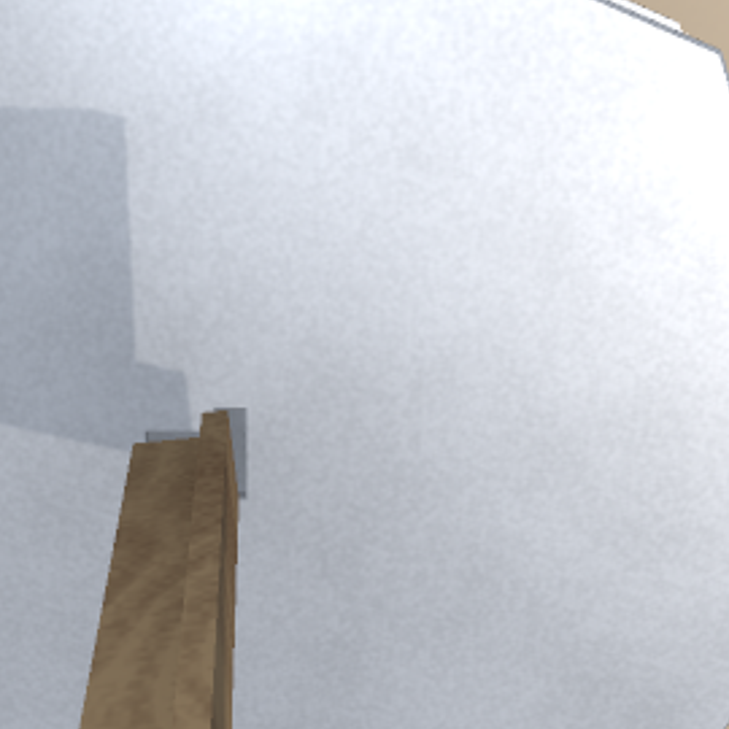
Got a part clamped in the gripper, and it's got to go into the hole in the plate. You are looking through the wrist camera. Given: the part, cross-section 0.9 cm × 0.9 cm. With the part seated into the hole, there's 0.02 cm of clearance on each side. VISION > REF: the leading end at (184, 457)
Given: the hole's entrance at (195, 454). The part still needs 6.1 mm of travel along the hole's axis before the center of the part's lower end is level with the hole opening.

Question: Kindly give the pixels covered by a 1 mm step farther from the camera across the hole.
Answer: 9.5
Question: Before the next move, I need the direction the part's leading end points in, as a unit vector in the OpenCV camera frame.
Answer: [-0.01, -0.36, 0.93]
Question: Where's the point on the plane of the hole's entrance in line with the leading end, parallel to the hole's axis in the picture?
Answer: (187, 430)
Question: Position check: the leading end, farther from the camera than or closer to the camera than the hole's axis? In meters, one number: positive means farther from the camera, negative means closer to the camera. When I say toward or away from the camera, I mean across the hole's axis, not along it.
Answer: -0.0024
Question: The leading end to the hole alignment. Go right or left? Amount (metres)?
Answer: Right, 0.0010 m
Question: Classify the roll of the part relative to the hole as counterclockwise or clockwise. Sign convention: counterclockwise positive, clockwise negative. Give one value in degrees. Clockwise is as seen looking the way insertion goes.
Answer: 6
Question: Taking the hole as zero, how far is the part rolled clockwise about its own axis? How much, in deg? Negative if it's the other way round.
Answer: -6
